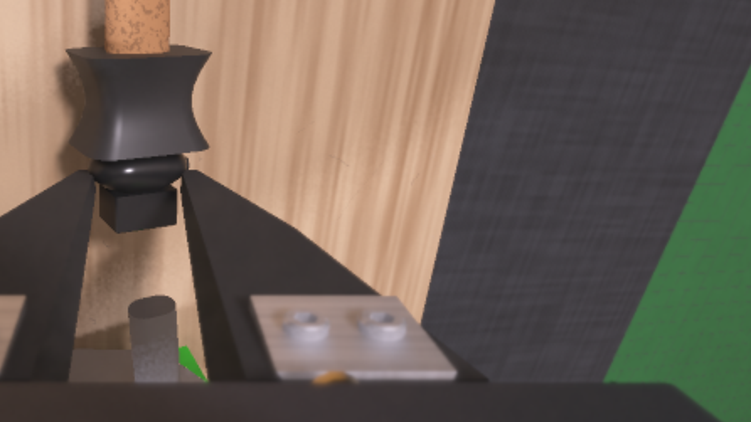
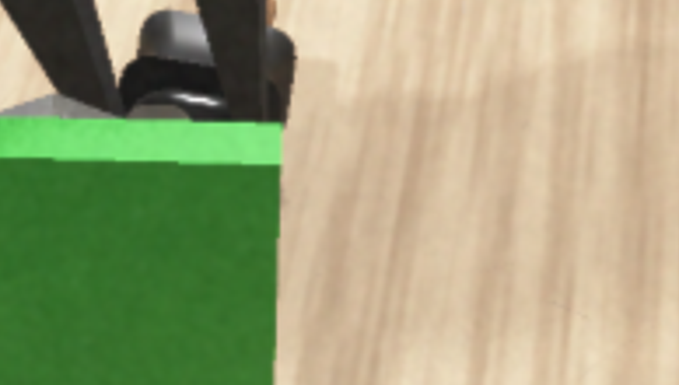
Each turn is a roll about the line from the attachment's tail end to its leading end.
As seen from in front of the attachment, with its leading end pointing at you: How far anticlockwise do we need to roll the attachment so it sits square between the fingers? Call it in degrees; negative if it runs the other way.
22.0
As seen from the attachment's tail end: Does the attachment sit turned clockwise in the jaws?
No
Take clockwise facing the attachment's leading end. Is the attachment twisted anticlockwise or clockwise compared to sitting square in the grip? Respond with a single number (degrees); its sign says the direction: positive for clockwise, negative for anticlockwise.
22.0
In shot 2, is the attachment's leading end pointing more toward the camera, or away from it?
Toward
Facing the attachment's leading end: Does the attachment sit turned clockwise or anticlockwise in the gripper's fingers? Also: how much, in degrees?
Clockwise, 22.0 degrees
